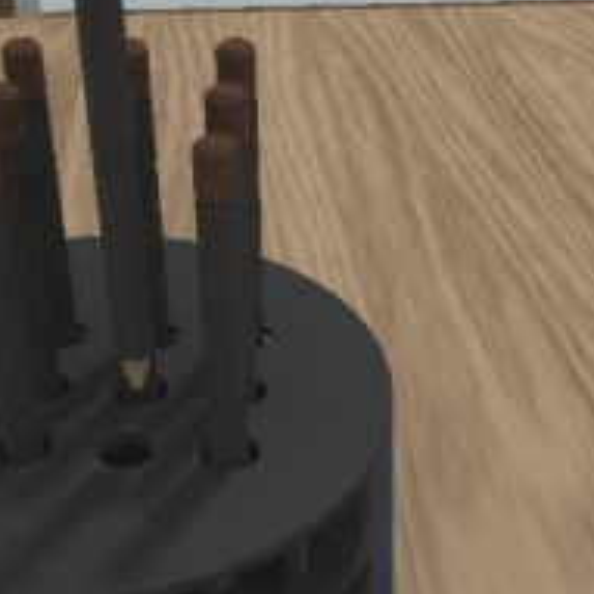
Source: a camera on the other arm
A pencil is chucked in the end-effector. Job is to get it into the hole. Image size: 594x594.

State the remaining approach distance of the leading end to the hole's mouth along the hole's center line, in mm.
11.3 mm
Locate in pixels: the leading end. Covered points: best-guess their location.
(138, 396)
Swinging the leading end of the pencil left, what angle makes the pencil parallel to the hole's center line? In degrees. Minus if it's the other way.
0
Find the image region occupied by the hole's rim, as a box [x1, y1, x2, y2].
[96, 432, 156, 468]
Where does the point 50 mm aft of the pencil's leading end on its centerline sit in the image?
(112, 142)
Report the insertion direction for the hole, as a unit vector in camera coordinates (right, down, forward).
[0.02, 0.76, 0.65]
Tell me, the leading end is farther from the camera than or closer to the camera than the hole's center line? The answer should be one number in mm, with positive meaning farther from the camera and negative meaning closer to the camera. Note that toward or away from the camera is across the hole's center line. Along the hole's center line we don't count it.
1.1
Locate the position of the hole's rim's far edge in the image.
(124, 432)
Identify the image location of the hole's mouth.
(126, 450)
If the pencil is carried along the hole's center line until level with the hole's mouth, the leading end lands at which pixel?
(143, 444)
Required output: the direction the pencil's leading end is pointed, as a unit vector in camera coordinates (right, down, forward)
[0.02, 0.76, 0.65]
